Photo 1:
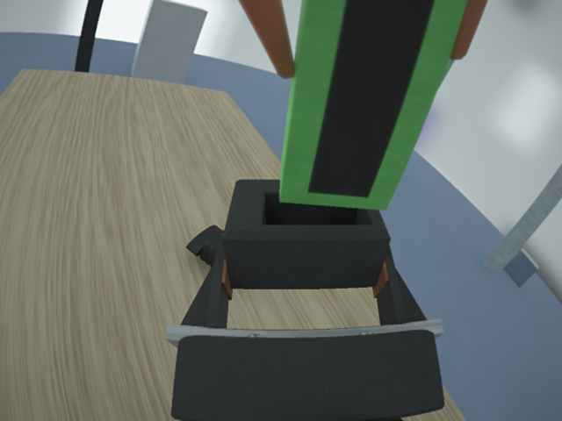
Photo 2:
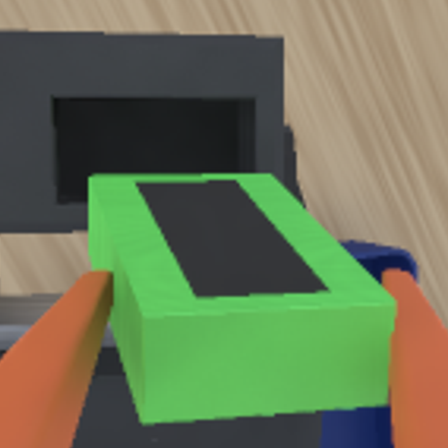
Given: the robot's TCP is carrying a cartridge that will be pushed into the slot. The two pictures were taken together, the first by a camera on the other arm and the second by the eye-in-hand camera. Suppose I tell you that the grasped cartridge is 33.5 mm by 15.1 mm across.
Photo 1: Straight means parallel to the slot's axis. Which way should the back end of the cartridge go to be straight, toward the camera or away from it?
Away from the camera, by 10°.
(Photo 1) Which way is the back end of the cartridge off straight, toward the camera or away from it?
Toward the camera, by 10°.
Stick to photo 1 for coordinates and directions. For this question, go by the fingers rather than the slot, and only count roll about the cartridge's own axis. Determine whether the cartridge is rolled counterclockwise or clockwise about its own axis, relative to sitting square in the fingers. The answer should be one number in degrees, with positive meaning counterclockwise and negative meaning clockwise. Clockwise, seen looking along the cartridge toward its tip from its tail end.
-3
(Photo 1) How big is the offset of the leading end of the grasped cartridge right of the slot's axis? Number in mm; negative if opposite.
5
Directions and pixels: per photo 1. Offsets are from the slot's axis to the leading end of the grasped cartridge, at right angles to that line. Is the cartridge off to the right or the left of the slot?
It's off to the right.
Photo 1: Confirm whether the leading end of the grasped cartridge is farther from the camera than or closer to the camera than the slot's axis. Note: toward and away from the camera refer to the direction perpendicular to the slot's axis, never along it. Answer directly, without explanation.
closer
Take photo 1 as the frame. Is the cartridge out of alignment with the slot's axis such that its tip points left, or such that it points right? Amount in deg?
left, 7°
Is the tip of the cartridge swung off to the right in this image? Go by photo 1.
No.
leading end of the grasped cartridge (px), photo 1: (332, 189)
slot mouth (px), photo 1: (315, 206)
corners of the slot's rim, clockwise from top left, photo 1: (264, 192), (360, 192), (372, 223), (262, 224)
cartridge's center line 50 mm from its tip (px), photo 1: (372, 34)
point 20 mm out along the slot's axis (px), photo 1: (319, 159)
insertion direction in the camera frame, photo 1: [0.00, 0.82, 0.58]
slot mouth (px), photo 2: (157, 151)
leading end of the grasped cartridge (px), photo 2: (180, 213)
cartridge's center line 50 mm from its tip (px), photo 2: (238, 309)
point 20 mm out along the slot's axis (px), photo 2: (162, 155)
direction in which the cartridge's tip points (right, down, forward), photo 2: [-0.29, -0.33, 0.90]
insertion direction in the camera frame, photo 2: [-0.20, -0.14, 0.97]
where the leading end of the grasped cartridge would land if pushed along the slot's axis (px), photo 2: (174, 207)
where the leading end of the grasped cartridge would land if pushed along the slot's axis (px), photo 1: (328, 225)
